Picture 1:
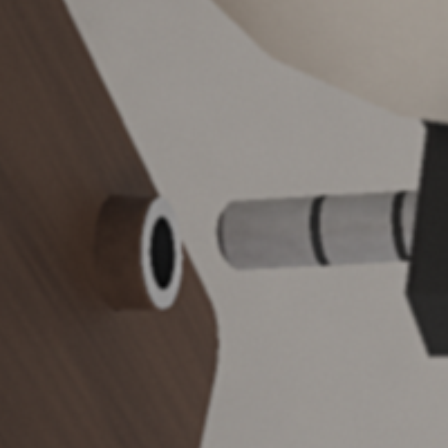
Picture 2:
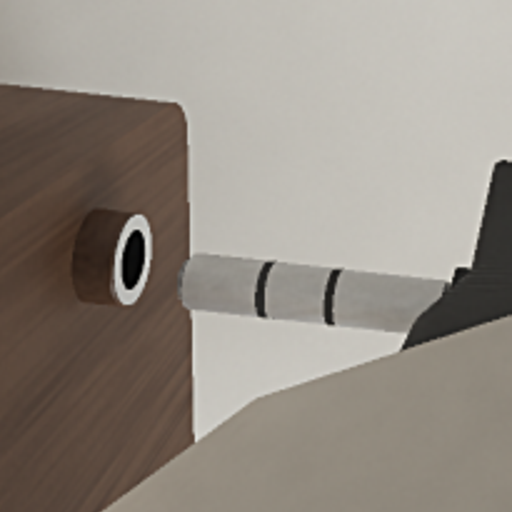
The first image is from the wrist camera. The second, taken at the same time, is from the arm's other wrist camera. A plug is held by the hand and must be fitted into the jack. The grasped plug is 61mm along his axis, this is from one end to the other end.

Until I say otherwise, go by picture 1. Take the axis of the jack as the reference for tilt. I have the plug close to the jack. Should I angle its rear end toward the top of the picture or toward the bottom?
Bottom

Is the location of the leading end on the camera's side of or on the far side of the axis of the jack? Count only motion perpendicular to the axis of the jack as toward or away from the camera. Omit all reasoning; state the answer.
camera's side

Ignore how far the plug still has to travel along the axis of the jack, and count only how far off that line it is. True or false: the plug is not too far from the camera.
True

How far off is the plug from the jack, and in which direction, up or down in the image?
2 mm up

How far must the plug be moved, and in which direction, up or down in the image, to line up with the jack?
2 mm down

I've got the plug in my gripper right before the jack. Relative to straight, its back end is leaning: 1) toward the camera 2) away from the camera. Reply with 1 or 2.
1

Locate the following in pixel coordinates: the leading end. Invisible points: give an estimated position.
(225, 236)

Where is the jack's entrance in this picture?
(162, 253)

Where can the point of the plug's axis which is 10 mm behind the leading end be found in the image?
(331, 230)

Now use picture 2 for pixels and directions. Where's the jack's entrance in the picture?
(133, 259)

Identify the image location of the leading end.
(185, 280)

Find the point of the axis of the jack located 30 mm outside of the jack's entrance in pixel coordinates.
(397, 286)

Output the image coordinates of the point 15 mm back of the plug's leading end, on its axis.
(318, 295)

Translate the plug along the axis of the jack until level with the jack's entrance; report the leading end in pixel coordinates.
(121, 273)

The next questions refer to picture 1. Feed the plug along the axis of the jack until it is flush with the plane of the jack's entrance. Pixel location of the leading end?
(151, 235)
